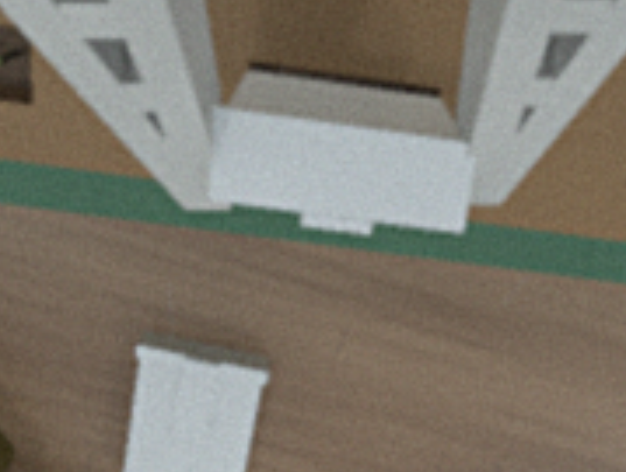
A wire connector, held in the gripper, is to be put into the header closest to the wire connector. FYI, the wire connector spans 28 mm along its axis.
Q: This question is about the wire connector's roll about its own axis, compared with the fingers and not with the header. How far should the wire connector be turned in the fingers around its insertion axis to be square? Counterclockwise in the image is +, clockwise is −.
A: 8°
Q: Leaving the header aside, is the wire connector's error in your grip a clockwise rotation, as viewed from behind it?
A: Yes
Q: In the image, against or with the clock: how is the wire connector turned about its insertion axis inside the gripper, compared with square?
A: with the clock
